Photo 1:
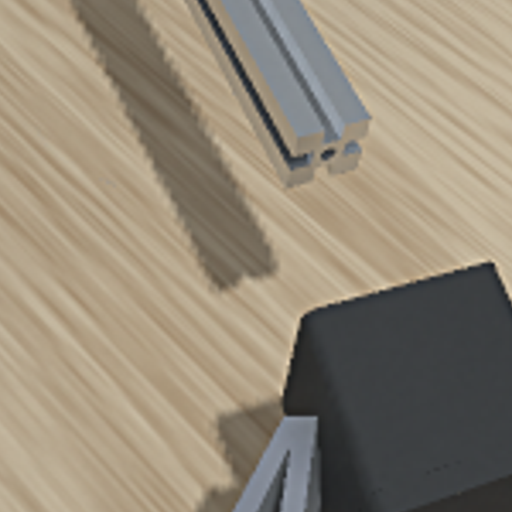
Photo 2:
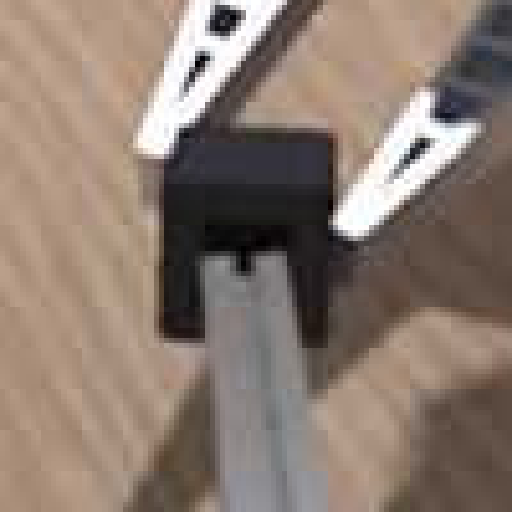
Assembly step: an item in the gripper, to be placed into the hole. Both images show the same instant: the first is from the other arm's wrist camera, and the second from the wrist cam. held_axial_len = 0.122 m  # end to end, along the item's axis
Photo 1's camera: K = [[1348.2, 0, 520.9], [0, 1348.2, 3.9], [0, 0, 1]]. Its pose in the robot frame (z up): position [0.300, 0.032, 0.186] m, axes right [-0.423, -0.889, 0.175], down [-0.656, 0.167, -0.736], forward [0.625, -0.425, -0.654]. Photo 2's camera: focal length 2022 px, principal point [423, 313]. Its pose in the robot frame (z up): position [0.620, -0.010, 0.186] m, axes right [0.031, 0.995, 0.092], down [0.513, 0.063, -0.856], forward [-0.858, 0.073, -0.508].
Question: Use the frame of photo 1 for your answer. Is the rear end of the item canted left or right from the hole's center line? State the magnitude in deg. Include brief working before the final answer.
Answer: Tip at [328, 153]
20 mm back along its center line: [264, 42]
If it were straight, that would be at [279, 33]
The difference has a component of 17.5 px left
At about 7.68 px/mm, that's 17.5 / 7.68 = 2.3 mm
Its rear end leans asin(2.3 / 20) = 7° that way, so its tip points right
=> left, 7°
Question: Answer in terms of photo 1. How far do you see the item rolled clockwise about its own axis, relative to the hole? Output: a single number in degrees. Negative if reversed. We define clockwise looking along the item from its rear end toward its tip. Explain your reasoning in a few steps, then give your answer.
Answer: Across its tip, its midline runs from [291, 164] to [364, 144]
Matched to the hole, that would run from [291, 165] to [364, 142]
So it's rolled about 4° counterclockwise
=> -4
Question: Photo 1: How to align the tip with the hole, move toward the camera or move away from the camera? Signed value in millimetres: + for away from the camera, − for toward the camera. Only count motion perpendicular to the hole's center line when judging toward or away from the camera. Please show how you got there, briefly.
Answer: Photo 1: tip at [328, 153], hole at [386, 335]
Photo 2: tip at [243, 292], hole at [245, 266]
Let g be the gap along the axis, d the offset away from photo 1's camera, and s the offset to the right in photo 1
s ≈ 1.6 mm
In photo 1 it looks 23.1 mm out along the axis: 0.92 g - 0.39 d = 23.1
In photo 2 it looks 3.2 mm out along the axis: 0.39 g + 0.89 d - 0.25 s = 3.2
Solving: g = 22.6 mm, d = -5.9 mm
=> +5.9
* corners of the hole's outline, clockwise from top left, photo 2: [202, 222], [292, 227], [287, 308], [199, 304]
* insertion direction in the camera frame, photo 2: [-0.04, -0.41, 0.91]
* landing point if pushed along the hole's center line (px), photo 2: [250, 224]
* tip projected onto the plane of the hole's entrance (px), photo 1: [391, 310]
